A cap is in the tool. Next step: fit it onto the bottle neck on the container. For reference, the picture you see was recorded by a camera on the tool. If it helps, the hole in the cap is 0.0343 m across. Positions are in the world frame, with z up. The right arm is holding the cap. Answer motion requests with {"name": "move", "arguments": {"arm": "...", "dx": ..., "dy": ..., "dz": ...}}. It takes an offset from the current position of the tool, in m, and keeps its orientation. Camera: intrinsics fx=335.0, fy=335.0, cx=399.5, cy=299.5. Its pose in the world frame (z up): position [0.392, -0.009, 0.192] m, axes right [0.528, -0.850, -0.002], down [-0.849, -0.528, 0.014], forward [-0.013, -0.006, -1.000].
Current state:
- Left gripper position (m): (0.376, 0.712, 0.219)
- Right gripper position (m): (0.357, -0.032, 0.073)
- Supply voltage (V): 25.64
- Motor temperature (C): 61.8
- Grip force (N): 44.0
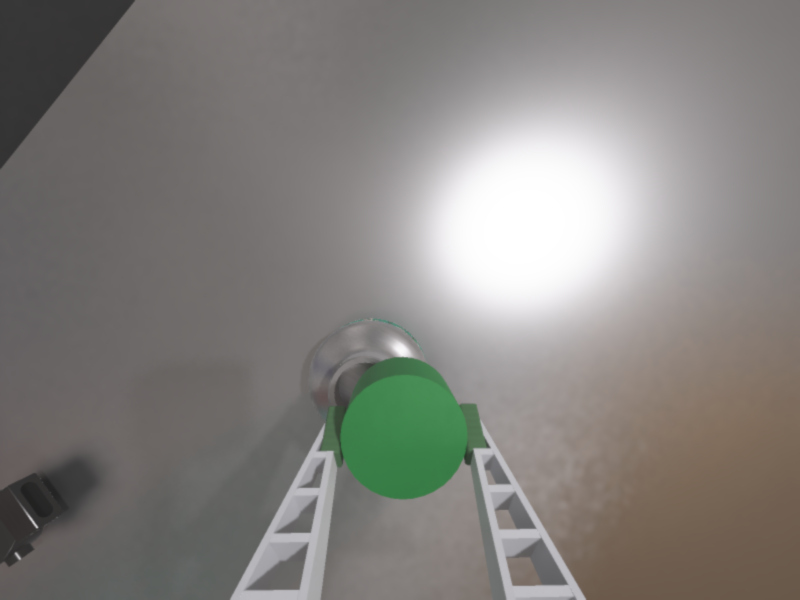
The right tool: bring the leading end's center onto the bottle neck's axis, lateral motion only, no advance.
{"name": "move", "arguments": {"arm": "right", "dx": -0.010, "dy": 0.013, "dz": 0.000}}
